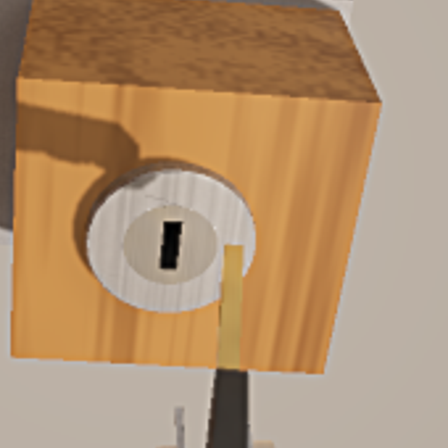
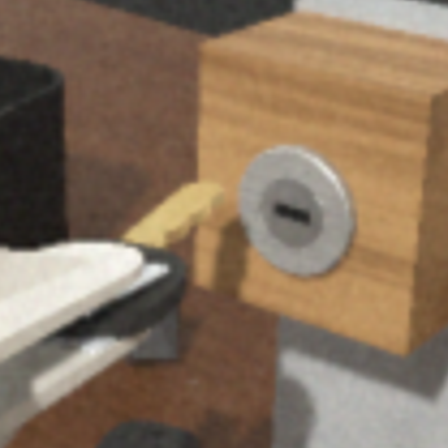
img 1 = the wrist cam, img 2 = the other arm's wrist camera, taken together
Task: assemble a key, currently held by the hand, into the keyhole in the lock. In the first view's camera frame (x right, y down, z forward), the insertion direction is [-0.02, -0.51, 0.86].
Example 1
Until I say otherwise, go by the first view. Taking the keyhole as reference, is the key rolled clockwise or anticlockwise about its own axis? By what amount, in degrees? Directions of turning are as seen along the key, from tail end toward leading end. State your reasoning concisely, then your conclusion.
Across its leading end, its midline runs from (223, 252) to (241, 253)
Matched to the keyhole, that would run from (223, 251) to (241, 254)
So it's rolled about 2° anticlockwise
=> 2 deg anticlockwise
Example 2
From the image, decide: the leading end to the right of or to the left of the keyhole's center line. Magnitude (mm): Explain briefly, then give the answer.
Leading end at (232, 253), keyhole at (170, 245)
Gap along the axis ≈ 14.2 mm
Pushed straight in, it lands at (224, 199)
Its miss has a component of 58.4 px to the right
Scale that way ≈ 6.56 px/mm
Offset = 58.4 / 6.56 = 8.9 mm
=> 8.9 mm right
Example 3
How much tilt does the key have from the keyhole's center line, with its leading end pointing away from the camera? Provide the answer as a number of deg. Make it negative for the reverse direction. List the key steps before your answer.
Leading end at (232, 253)
30 mm back along its center line: (223, 425)
If it were straight, that would be at (254, 399)
The difference has a component of 26.3 px further from the camera
At about 6.41 px/mm, that's 26.3 / 6.41 = 4.1 mm
Its tail end leans asin(4.1 / 30) = 8° that way, so its leading end points nearer to the camera
=> -8
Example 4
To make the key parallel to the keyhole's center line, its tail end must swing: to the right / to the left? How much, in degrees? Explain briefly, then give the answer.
Leading end at (232, 253)
30 mm back along its center line: (223, 425)
If it were straight, that would be at (254, 399)
The difference has a component of 33.1 px to the left
At about 8.56 px/mm, that's 33.1 / 8.56 = 3.9 mm
Its tail end leans asin(3.9 / 30) = 7° that way, so its leading end points to the right
=> 7 deg right
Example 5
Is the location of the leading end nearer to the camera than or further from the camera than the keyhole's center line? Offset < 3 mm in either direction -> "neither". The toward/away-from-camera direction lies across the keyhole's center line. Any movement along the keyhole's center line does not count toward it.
Nearer
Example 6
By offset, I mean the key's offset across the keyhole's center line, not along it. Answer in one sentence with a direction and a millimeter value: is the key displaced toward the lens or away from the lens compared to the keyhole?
It is displaced 7.2 mm toward the lens.
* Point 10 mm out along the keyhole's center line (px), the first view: (173, 283)
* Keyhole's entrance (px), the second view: (291, 213)
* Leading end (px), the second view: (213, 188)
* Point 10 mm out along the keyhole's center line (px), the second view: (262, 228)
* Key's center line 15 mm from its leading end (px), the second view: (174, 221)
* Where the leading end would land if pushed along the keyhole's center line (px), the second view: (256, 168)
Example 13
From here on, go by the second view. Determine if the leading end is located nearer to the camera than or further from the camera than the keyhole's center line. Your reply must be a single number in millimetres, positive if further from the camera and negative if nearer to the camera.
+3.0
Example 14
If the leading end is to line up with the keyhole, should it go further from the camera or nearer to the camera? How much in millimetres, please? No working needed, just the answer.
3.0 mm nearer
